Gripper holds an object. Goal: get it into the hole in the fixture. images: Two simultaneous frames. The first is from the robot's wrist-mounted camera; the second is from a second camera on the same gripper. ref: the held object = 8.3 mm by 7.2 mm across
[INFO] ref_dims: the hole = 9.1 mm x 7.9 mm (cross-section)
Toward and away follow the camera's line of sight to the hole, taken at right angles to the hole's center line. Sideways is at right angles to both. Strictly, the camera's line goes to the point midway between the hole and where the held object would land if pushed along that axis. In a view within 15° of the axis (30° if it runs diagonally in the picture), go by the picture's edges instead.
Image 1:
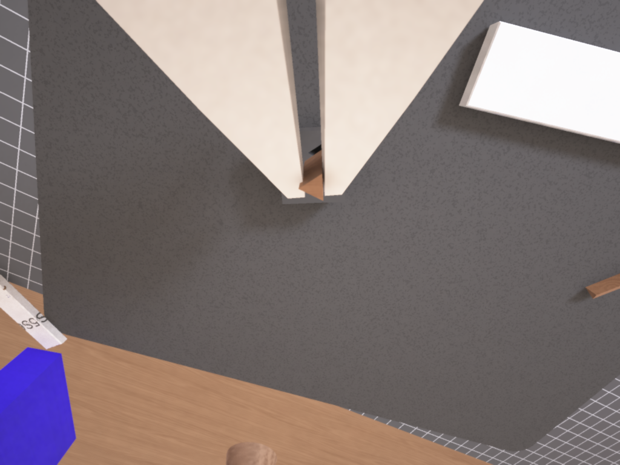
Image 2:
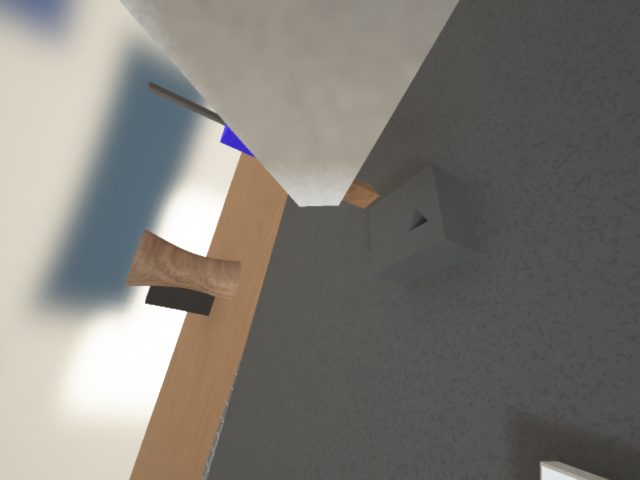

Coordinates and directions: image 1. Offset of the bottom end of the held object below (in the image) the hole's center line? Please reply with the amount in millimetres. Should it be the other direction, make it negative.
0
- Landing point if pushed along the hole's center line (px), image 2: (417,217)
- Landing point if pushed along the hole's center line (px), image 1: (317,151)
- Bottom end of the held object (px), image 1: (316,160)
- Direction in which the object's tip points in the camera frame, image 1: [0.02, -0.46, 0.89]
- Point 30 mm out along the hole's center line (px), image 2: (349,189)
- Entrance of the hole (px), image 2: (417,220)
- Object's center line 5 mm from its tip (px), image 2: (358,191)
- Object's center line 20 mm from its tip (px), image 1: (315,174)
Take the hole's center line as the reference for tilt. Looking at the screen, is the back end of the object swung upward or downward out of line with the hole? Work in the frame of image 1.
downward
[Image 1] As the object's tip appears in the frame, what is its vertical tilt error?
Tip tilted up
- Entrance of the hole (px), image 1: (319,152)
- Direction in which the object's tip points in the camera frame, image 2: [0.86, 0.29, 0.42]
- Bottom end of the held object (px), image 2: (371,196)
